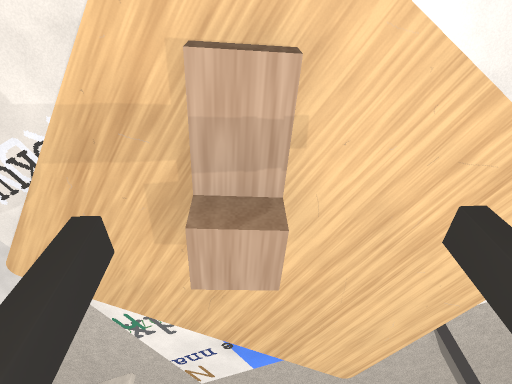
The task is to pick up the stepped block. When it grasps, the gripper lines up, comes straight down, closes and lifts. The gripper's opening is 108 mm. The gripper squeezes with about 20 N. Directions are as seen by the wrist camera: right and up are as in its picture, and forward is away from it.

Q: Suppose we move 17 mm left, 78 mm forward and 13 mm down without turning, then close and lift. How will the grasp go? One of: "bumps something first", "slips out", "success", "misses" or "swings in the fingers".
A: success

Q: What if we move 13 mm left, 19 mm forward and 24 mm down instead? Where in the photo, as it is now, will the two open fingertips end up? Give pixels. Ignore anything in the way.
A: (97, 291) and (383, 281)

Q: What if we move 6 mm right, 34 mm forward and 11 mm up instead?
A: (161, 197) and (413, 191)

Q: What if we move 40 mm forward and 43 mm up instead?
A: (152, 125) and (393, 120)

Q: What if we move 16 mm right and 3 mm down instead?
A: (160, 243) and (501, 233)
